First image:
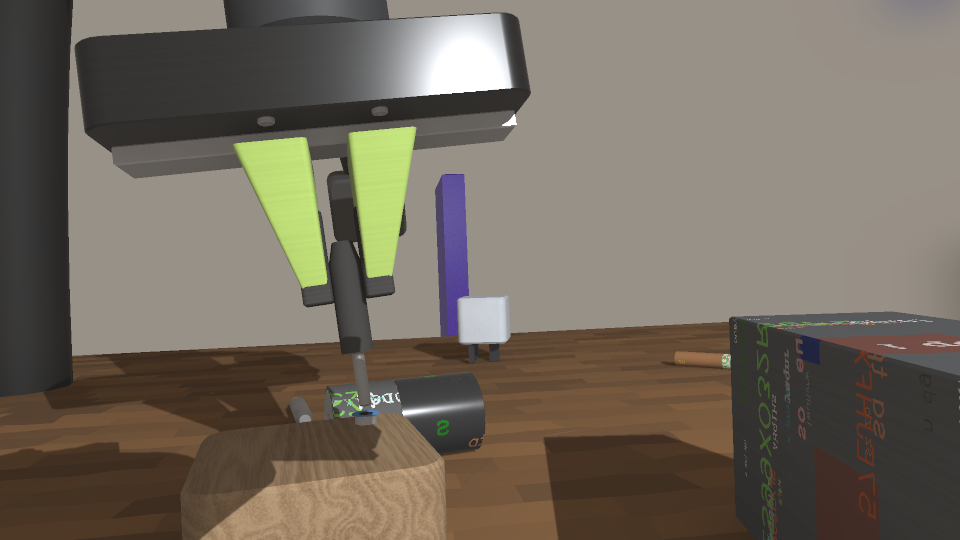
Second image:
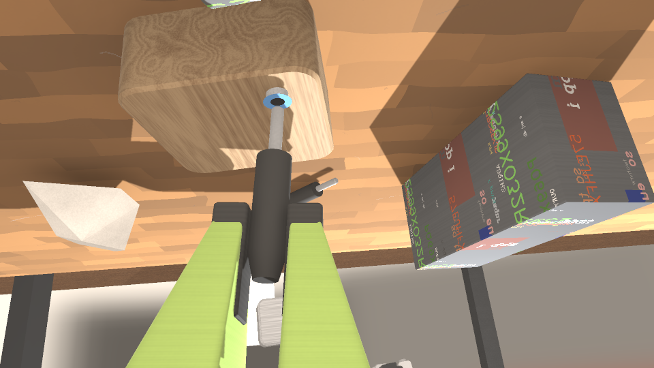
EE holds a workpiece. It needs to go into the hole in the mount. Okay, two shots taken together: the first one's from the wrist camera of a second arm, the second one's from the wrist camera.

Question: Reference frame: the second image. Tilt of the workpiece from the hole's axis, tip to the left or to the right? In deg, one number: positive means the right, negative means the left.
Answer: +6
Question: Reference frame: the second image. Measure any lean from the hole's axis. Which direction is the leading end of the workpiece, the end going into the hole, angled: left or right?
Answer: right
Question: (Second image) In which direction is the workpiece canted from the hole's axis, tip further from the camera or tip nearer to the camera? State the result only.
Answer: further
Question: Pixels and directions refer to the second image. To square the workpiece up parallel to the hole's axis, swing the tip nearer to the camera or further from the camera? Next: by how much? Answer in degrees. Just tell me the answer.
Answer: nearer, 5°
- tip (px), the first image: (365, 405)
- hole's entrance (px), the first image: (365, 413)
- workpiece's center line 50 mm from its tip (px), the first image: (343, 256)
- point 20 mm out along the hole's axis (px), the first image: (363, 353)
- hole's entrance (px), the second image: (277, 101)
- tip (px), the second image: (278, 108)
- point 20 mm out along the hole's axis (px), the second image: (280, 158)
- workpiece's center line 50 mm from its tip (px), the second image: (266, 261)
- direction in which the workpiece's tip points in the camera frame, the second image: [0.01, -0.90, 0.45]
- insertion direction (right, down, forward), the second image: [-0.09, -0.93, 0.36]
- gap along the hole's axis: 2.6 mm
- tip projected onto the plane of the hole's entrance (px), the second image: (277, 101)
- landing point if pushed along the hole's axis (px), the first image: (365, 413)
